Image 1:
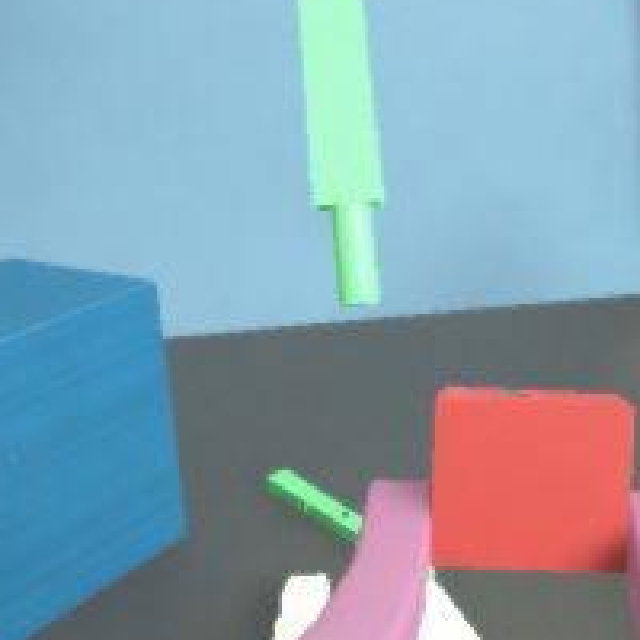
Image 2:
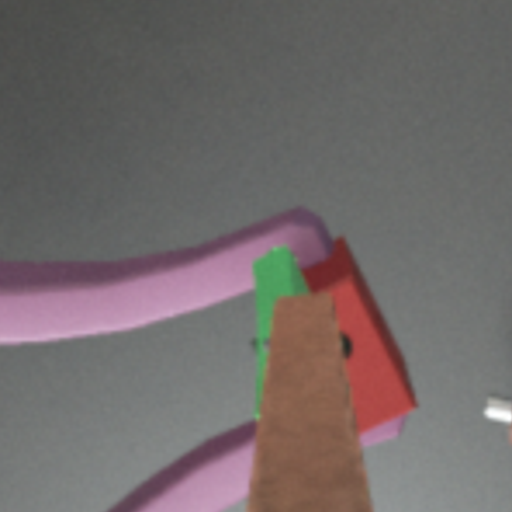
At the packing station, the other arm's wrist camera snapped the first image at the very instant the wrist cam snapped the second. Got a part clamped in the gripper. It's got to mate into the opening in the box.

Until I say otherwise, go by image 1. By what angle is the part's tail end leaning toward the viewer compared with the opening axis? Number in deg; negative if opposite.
-4
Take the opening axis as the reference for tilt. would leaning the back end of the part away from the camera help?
no
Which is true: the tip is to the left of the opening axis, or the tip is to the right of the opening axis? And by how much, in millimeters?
15 mm left
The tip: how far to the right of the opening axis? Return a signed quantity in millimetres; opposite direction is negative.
-15
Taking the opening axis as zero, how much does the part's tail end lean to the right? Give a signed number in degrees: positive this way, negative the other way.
-8
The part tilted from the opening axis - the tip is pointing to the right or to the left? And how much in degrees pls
8° right
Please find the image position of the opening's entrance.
[510, 393]
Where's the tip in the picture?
[358, 304]
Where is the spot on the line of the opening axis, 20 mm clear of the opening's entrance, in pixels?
[519, 188]
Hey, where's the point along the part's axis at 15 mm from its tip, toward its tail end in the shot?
[344, 150]
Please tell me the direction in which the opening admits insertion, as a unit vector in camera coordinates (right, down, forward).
[-0.04, 1.00, 0.06]
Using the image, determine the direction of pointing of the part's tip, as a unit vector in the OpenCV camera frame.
[0.09, 1.00, 0.00]
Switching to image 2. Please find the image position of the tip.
[279, 262]
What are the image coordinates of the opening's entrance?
[336, 347]
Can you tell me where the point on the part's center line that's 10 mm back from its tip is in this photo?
[281, 279]
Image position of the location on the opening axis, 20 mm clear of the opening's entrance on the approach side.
[349, 419]
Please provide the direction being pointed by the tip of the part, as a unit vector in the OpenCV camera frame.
[-0.02, 0.05, 1.00]
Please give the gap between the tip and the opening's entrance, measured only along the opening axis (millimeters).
8
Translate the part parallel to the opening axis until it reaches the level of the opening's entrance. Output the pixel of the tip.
[277, 240]
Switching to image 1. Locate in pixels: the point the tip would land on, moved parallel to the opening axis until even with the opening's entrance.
[355, 387]
